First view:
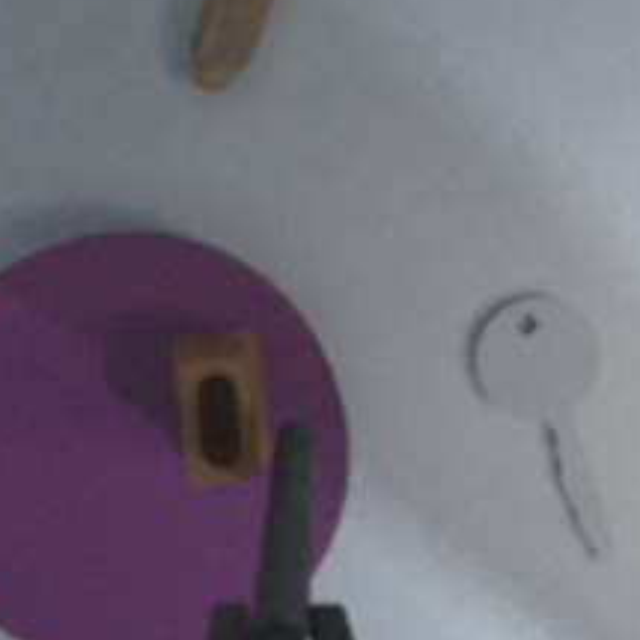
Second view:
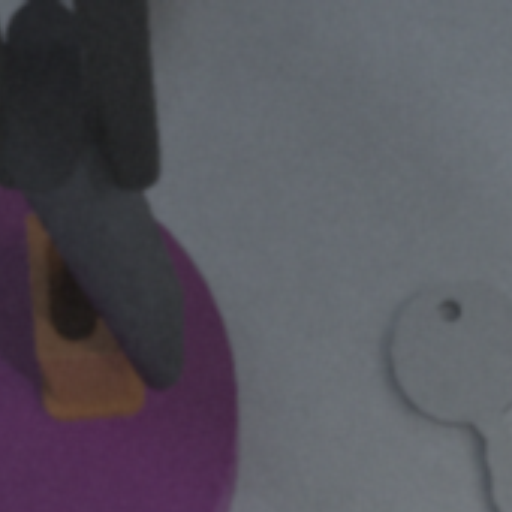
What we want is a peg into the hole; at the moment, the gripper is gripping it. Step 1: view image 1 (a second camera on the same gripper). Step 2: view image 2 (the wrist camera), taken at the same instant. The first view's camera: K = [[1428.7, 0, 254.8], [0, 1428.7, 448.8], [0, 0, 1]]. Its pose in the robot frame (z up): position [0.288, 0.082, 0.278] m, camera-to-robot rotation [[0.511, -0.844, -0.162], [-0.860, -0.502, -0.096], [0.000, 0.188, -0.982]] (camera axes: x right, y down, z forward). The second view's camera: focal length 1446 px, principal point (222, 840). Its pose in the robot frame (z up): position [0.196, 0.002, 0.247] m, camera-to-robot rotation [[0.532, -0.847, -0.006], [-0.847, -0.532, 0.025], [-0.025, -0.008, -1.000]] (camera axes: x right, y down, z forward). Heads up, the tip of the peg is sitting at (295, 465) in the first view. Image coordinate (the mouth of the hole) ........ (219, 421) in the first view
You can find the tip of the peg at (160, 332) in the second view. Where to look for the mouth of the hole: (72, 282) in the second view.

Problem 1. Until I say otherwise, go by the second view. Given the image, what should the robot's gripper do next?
Tilt the peg's rear end 5° to the right and 5° further from the camera, pivoting on its tip. Roll it 6° anticlockwise, as seen from its rear end. Move the peg 10 mm to the left and 10 mm further from the camera. Then push it straight in.
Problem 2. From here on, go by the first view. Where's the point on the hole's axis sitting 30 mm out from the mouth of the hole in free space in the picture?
(214, 456)
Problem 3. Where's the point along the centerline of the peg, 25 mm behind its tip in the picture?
(291, 516)
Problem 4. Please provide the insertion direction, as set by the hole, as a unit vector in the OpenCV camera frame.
[0.00, -0.19, 0.98]
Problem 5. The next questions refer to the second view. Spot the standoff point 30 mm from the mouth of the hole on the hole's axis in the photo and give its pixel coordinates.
(40, 184)
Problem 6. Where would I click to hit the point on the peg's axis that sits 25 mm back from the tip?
(135, 282)
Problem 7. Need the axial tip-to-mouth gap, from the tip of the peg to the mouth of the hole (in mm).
1
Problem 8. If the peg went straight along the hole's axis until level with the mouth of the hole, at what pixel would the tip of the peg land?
(160, 335)
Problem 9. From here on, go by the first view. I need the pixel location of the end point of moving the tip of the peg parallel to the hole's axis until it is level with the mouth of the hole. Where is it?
(295, 464)
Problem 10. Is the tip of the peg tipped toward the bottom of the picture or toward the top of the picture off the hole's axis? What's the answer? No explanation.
up
